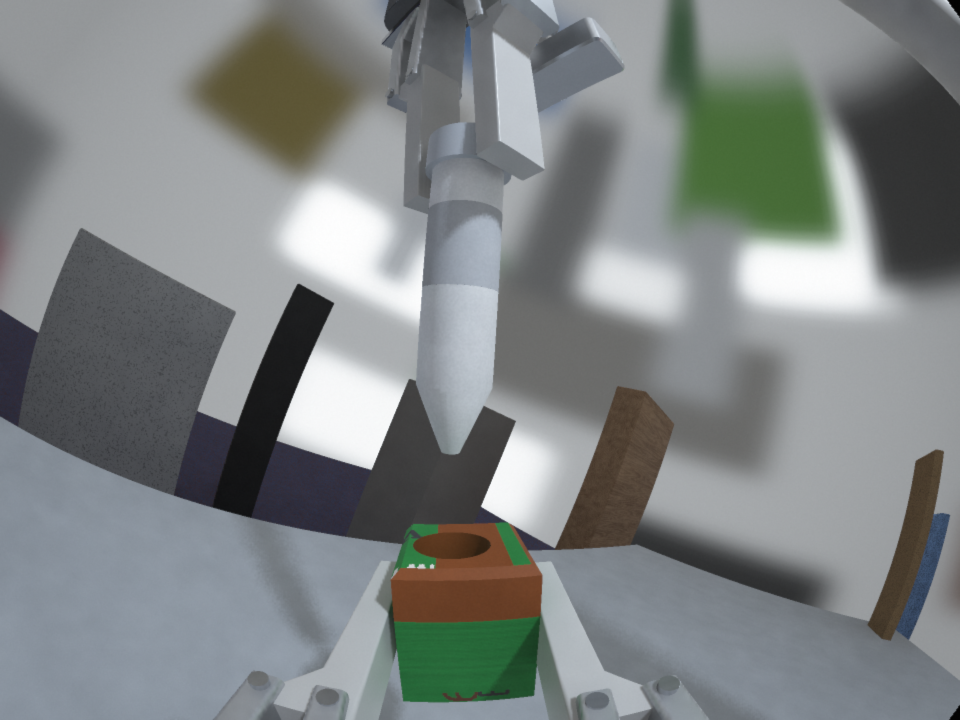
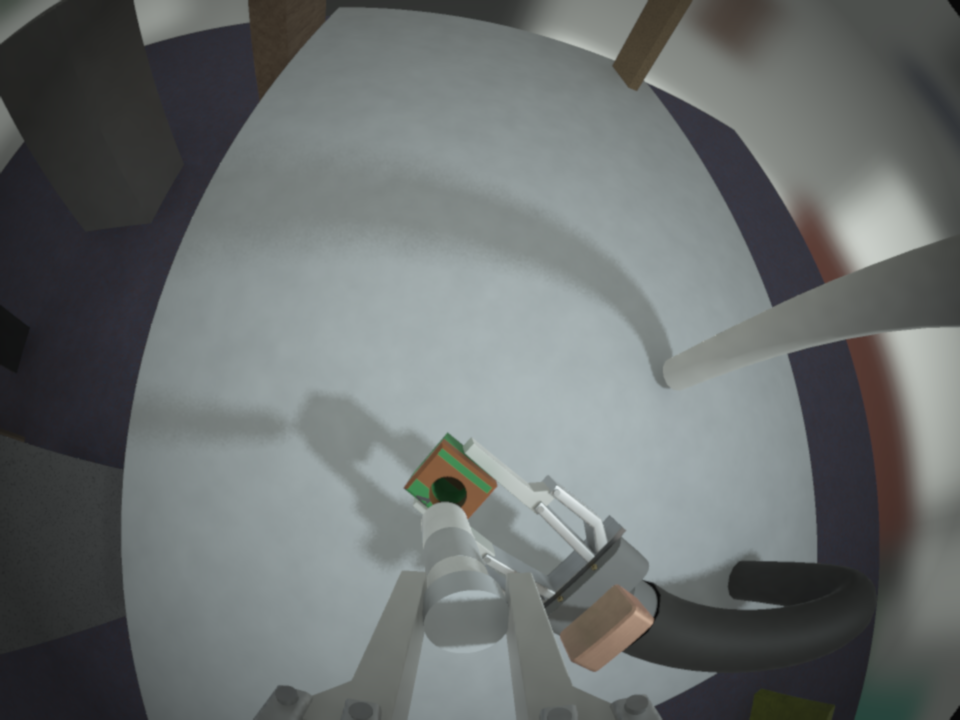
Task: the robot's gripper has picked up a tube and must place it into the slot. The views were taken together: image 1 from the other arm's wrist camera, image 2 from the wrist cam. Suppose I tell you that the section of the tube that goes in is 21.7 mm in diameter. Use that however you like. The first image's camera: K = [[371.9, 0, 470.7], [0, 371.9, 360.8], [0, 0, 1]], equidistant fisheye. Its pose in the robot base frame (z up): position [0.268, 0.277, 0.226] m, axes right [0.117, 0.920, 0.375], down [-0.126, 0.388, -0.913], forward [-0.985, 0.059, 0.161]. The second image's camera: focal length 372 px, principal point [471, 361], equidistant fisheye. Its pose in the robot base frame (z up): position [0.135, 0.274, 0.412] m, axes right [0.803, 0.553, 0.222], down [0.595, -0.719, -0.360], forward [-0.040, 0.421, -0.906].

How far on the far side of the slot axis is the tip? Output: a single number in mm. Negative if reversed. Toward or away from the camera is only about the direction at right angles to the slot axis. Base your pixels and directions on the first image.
2
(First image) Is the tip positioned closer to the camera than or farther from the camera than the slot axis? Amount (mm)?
2 mm farther
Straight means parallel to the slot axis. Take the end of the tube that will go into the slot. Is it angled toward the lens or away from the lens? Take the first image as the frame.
Away from the lens
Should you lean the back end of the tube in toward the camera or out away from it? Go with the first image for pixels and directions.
away
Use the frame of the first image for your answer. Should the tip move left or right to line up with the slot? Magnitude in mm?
0 mm
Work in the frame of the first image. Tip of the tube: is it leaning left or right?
Left.
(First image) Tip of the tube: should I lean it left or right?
Right.
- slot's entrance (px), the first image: [451, 544]
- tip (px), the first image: [450, 451]
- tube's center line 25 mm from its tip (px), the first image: [455, 365]
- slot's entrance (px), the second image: [447, 494]
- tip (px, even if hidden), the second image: [440, 507]
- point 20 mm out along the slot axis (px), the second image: [445, 505]
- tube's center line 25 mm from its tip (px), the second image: [445, 528]
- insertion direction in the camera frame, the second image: [0.01, 0.06, 1.00]
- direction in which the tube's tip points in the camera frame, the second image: [-0.16, -0.01, 0.99]
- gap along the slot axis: 28 mm
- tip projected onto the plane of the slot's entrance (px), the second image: [444, 492]
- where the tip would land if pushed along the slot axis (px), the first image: [451, 541]
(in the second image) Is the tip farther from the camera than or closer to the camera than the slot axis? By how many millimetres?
1 mm closer
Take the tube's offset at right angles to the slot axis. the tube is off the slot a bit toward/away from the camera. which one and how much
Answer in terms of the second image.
toward, 1 mm
